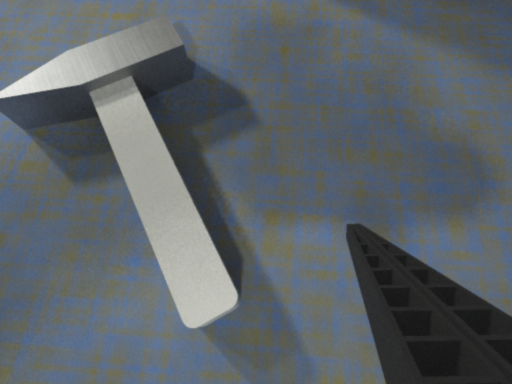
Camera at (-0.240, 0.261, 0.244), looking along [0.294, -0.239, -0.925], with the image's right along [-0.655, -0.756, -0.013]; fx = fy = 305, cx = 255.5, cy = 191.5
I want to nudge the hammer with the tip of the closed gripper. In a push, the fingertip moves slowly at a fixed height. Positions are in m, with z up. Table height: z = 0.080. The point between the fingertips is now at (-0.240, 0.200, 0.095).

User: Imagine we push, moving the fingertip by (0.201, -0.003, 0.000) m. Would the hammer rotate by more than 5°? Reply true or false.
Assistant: true

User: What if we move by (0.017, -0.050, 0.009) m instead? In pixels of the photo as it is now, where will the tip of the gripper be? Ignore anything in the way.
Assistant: (398, 142)

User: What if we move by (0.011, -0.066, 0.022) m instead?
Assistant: (440, 117)
